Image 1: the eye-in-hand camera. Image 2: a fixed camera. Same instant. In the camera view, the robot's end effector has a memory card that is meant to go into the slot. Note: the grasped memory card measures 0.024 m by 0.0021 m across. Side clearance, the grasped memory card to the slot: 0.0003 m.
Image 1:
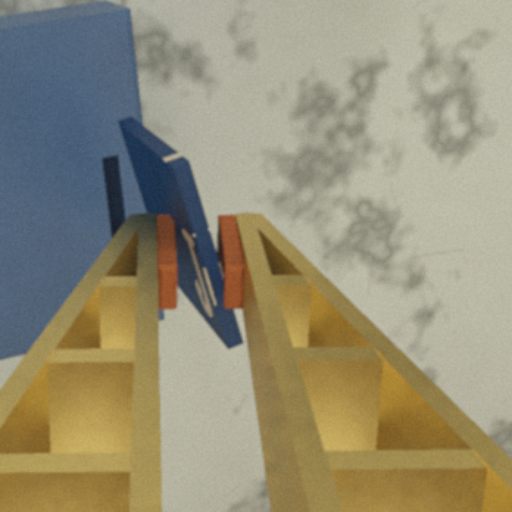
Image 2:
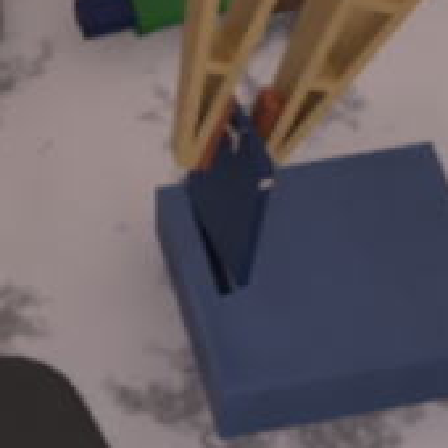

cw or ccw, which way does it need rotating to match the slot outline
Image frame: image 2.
cw
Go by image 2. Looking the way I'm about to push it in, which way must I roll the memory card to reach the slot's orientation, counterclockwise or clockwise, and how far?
Clockwise, 9.9°.
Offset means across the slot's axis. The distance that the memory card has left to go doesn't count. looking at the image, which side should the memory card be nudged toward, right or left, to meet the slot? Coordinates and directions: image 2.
left
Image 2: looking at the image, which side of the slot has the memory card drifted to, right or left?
right
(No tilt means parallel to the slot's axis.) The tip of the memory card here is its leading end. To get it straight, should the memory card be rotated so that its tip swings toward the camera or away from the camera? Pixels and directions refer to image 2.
Toward the camera
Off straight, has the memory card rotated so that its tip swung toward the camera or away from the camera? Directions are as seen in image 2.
Away from the camera
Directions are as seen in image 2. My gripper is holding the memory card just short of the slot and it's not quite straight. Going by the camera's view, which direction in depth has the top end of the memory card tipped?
Toward the camera
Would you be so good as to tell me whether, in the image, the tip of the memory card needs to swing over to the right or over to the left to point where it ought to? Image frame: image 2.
It needs to swing 6.0° over to the right.
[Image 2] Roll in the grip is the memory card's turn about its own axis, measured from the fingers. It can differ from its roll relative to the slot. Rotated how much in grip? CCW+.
+16.8°
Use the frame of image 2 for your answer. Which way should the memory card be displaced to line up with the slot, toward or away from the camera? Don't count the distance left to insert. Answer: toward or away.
away
